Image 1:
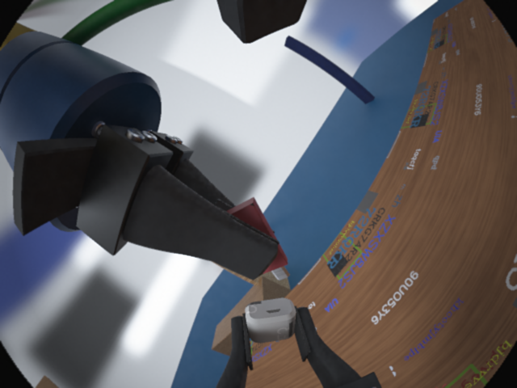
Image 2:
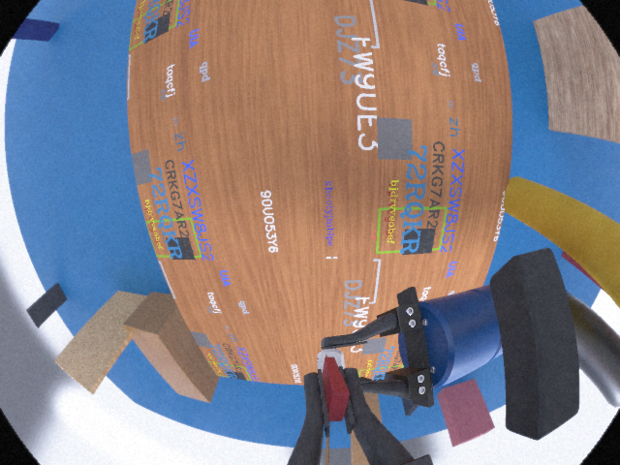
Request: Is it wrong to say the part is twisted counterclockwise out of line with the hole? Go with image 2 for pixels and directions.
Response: Yes

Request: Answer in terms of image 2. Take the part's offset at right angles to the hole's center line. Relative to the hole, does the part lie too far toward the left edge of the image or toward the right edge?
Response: It lies too far toward the left edge.

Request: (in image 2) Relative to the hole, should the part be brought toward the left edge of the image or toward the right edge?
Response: It should be brought toward the right edge.

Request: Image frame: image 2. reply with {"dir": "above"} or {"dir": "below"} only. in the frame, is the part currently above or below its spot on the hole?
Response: {"dir": "above"}

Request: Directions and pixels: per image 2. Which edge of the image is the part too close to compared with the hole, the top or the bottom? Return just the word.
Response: top

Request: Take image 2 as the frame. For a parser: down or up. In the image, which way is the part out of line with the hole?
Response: up

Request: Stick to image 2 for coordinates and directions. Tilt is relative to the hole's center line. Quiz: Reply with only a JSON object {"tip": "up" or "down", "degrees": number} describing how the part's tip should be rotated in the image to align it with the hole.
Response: {"tip": "down", "degrees": 26}

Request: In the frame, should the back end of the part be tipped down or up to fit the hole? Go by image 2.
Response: up

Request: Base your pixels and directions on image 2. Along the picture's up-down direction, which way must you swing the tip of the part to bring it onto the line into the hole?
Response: Downward

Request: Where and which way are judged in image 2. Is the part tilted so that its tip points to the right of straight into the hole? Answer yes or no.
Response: no

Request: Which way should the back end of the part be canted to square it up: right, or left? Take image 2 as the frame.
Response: It should be canted left.

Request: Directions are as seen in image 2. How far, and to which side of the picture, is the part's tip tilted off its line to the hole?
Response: 5° to the left
